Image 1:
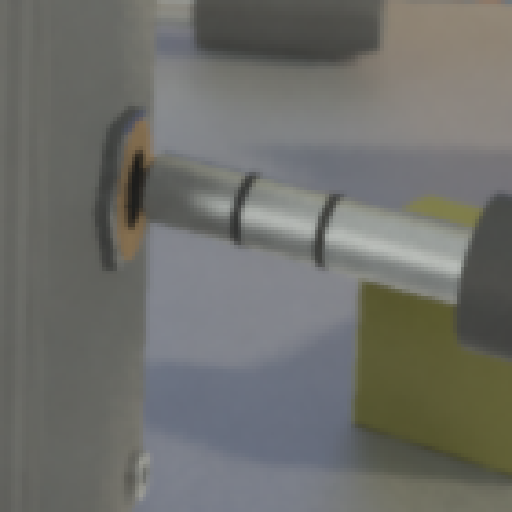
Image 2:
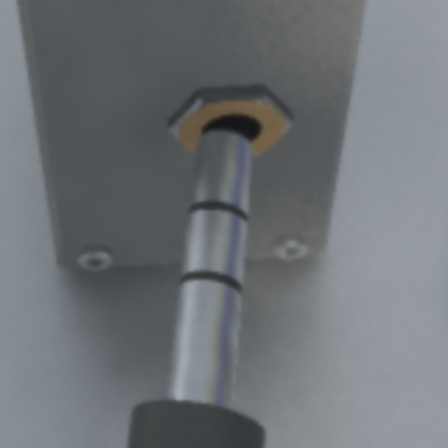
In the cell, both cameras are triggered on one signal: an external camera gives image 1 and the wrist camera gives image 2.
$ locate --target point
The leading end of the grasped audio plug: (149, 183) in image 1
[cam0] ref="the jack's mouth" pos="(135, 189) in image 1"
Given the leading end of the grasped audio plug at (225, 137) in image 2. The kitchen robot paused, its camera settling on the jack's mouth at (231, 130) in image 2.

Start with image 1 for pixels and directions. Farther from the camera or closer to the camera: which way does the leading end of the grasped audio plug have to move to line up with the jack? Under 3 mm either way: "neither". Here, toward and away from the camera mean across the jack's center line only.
neither
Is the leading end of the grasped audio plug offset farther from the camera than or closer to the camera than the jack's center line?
Closer
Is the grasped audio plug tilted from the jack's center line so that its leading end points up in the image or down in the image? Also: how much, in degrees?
7.3° up
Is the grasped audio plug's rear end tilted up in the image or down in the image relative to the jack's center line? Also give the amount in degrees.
7.3° down
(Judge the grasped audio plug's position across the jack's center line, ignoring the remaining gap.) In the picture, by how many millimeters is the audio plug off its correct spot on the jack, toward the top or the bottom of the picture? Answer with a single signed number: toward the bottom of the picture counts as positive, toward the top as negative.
-1 mm
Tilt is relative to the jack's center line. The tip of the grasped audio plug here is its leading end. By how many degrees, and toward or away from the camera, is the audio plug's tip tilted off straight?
9.4 degrees, away from the camera.
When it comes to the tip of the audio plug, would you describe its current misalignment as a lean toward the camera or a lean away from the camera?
Away
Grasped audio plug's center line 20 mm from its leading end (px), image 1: (367, 240)
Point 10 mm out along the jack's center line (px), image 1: (247, 202)
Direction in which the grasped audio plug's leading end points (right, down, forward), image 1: [-0.86, -0.19, 0.47]
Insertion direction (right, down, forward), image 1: [-0.95, -0.08, 0.31]
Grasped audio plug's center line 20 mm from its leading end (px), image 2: (208, 317)
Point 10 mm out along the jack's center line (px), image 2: (242, 211)
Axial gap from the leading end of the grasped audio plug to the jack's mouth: 2 mm
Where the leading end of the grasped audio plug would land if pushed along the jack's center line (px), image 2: (223, 126)
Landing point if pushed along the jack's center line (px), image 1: (132, 181)
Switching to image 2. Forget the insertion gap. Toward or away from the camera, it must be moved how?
Away from the camera
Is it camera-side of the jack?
Yes.
